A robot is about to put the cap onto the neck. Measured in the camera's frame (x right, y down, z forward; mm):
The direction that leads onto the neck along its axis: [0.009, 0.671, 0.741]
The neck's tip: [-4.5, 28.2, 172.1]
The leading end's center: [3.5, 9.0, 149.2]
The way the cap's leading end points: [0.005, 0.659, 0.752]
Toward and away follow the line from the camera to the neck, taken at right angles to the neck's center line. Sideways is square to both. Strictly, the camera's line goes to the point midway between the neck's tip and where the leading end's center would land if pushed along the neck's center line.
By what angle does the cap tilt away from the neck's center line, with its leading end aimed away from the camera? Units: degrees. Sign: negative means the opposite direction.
+1

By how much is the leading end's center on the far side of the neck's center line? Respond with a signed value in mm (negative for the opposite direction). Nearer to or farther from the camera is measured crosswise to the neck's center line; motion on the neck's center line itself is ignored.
-1.3

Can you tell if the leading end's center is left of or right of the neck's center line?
right
